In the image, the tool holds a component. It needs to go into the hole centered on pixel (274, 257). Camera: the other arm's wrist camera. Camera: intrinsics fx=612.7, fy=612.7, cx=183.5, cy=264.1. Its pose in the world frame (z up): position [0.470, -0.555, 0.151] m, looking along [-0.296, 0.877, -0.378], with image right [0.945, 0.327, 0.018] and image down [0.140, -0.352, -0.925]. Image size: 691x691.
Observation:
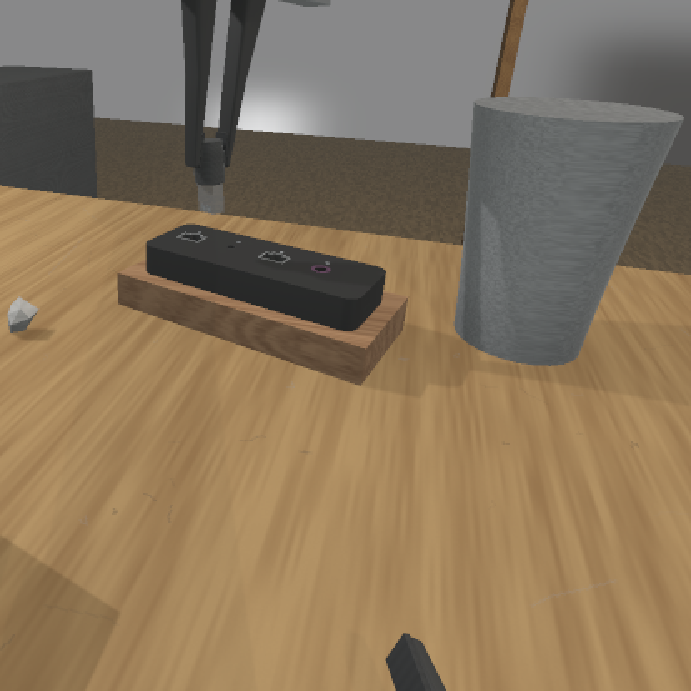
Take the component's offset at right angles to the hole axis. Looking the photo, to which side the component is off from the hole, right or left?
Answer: Left
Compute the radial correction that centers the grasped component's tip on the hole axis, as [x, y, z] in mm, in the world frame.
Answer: [31.4, 10.4, 0.0]
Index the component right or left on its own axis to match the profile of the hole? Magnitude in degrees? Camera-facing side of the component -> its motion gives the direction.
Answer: Can't tell exactly from this view: somewhere between 5 degrees left and 29 degrees right. A closer look or another angle would help.
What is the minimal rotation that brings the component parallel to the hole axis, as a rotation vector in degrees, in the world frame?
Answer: [-1, 5, 0]
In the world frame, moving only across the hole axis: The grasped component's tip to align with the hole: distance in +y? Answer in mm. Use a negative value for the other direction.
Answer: 10
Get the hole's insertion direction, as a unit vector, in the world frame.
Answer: [0.00, 0.00, -1.00]
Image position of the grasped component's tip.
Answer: [211, 211]
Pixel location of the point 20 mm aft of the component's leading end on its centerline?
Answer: [209, 172]
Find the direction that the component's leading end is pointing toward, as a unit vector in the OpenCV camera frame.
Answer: [0.07, 0.93, 0.36]
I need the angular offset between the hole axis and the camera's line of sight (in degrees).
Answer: 69
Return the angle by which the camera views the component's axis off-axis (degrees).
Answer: 74
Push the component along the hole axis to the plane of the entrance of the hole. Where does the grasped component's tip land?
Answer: [210, 256]
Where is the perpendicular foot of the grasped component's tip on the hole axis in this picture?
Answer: [277, 213]
